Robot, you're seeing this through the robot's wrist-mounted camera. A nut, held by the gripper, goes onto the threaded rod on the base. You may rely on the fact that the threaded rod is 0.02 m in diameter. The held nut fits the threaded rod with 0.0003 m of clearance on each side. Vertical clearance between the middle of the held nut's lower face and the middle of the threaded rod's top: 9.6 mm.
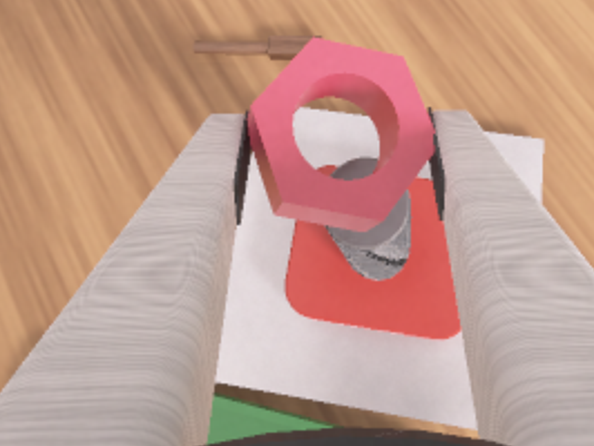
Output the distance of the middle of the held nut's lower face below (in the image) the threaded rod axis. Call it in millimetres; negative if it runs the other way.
-10
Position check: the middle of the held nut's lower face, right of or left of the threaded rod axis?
Left
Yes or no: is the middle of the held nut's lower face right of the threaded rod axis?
No
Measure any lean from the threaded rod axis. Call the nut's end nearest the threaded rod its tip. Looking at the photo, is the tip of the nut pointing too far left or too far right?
It's pointing too far left.
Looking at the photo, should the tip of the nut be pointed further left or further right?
It should be pointed further right.
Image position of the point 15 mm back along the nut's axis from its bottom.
(344, 127)
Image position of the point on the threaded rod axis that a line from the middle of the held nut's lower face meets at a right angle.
(362, 193)
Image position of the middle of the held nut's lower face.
(331, 145)
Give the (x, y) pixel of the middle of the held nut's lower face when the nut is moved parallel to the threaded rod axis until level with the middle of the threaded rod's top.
(335, 155)
